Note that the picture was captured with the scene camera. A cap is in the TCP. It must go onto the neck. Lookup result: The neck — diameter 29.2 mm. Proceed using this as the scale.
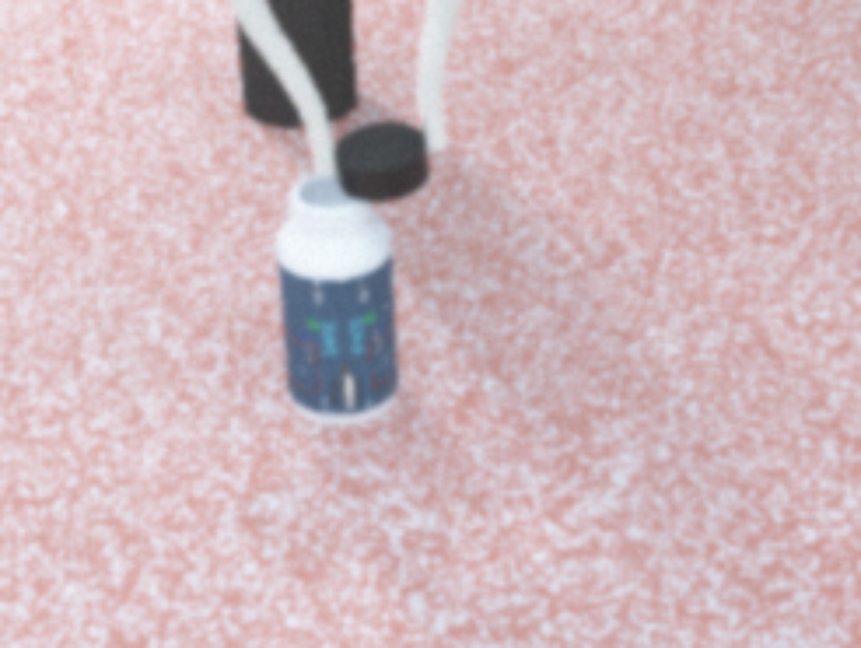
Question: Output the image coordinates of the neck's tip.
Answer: (331, 191)

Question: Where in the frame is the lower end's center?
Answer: (384, 177)

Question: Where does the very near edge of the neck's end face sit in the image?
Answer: (331, 211)

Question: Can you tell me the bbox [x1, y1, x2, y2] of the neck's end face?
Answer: [292, 172, 369, 211]

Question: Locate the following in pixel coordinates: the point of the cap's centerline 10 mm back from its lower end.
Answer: (381, 154)

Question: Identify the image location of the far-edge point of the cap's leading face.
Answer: (382, 152)

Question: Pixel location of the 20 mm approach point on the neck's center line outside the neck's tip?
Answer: (328, 142)

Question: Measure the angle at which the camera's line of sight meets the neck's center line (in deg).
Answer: 61°

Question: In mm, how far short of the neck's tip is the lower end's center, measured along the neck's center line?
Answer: 2.5 mm

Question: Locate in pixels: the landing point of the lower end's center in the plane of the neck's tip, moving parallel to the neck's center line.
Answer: (384, 183)

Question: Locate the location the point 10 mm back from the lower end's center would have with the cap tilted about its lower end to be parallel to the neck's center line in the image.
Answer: (383, 153)

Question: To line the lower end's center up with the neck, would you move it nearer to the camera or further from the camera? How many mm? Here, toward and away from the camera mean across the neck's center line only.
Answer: Unclear from this view: somewhere between 9.0 mm nearer and 3.0 mm further. A closer look or another angle would help.

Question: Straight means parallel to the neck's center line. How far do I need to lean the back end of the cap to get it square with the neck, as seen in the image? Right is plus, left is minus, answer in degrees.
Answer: 5°

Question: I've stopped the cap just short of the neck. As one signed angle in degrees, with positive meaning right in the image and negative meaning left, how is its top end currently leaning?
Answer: -5°
